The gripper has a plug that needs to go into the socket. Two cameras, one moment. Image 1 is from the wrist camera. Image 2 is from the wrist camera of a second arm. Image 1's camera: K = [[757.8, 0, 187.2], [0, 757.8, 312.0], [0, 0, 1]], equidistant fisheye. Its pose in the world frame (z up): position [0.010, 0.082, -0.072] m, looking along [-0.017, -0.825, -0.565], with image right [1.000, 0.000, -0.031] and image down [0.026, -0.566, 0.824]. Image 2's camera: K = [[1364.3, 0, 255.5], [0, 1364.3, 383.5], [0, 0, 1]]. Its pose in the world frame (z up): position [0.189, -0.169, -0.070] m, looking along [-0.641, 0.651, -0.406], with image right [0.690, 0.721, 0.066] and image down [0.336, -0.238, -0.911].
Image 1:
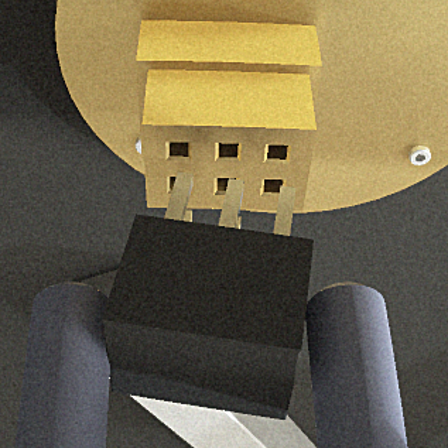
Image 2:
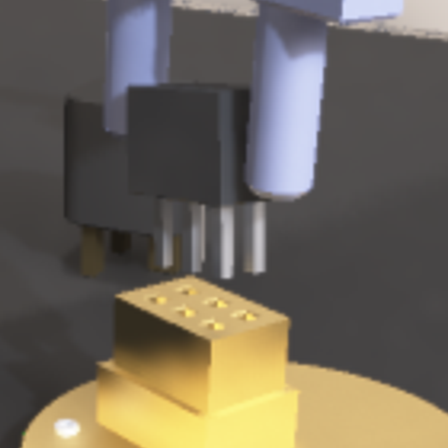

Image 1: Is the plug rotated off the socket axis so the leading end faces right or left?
Right

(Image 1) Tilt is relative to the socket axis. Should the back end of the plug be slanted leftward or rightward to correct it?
It should be slanted rightward.

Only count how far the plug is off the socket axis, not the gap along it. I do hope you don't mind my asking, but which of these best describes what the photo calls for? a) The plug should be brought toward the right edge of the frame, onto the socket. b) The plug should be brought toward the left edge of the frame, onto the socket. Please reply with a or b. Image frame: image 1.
b

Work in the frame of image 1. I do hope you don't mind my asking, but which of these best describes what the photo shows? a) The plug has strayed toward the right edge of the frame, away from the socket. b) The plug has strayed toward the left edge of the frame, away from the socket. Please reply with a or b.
a

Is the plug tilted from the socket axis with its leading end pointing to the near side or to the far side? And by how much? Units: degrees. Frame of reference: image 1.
Far side, 3.8 degrees

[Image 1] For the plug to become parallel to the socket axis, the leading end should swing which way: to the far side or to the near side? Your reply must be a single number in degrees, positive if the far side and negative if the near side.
-3.8

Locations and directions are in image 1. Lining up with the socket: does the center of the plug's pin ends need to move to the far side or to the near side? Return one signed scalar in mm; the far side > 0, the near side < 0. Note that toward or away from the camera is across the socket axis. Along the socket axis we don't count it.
+0.2

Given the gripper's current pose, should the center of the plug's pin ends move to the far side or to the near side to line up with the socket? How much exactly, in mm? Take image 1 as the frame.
Far side, 0.2 mm
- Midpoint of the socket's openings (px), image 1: (227, 169)
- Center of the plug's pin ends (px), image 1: (234, 203)
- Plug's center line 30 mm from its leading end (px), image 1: (202, 357)
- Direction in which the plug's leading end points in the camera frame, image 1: [0.18, -0.78, 0.60]
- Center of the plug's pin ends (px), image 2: (208, 268)
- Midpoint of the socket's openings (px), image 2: (201, 306)
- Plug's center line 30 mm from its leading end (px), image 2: (207, 102)
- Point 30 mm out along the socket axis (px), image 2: (209, 149)
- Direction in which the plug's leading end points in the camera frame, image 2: [0.00, 0.96, 0.26]
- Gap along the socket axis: 7.8 mm
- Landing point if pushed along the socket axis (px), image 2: (206, 308)
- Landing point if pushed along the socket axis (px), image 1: (234, 168)

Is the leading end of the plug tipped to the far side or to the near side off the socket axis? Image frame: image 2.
Near side

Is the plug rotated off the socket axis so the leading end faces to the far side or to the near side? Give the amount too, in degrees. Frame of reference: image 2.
Near side, 8.8 degrees
